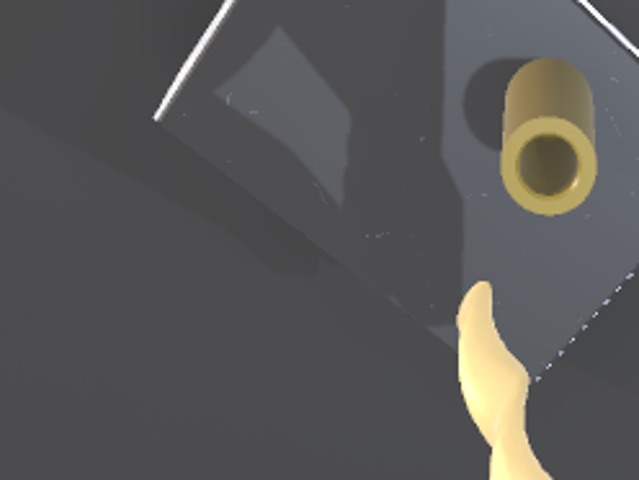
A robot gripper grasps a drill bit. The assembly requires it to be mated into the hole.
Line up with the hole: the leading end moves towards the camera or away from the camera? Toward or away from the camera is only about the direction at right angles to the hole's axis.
towards

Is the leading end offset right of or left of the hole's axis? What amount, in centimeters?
0.9 cm left

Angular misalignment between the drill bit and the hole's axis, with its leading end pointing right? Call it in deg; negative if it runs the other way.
-13

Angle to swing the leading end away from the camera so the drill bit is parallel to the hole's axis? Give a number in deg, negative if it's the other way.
13

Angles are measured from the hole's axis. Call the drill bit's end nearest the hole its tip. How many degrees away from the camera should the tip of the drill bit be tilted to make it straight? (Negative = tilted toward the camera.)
13°
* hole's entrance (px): (548, 167)
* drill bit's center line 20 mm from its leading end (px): (503, 411)
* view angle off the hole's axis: 20°
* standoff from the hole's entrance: 4.2 cm
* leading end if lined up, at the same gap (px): (547, 288)
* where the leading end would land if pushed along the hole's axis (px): (485, 185)
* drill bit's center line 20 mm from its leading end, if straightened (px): (468, 380)
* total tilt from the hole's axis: 18°
